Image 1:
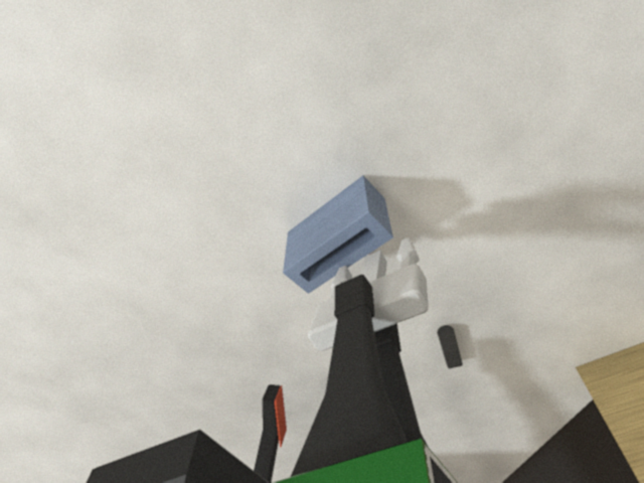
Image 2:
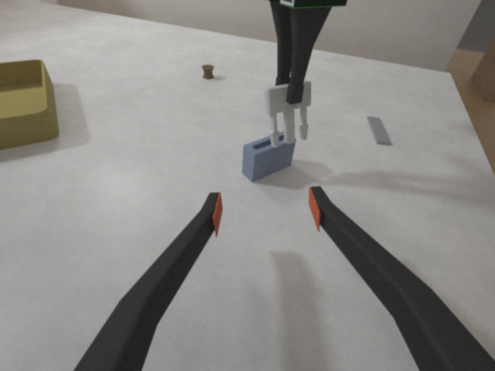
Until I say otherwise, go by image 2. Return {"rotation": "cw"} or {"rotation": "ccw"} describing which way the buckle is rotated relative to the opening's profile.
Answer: {"rotation": "cw"}
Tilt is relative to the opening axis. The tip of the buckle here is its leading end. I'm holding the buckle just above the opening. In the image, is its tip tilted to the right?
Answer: Yes
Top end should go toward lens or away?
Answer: toward
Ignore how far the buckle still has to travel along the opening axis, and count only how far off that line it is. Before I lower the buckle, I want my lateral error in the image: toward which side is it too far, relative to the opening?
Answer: The right.
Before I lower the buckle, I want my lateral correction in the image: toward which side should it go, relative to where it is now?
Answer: The left.
